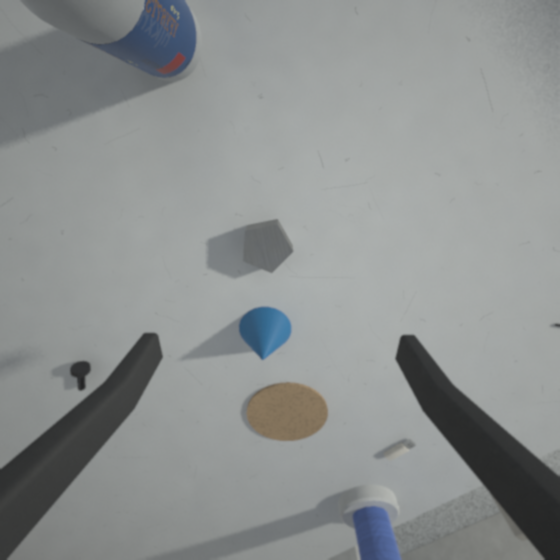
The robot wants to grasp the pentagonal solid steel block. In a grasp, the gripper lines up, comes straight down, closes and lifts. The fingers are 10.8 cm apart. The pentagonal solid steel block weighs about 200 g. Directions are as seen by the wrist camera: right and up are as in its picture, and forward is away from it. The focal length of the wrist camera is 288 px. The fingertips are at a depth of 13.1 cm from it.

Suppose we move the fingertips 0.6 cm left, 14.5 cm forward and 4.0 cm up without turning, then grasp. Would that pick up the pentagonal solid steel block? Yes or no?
No
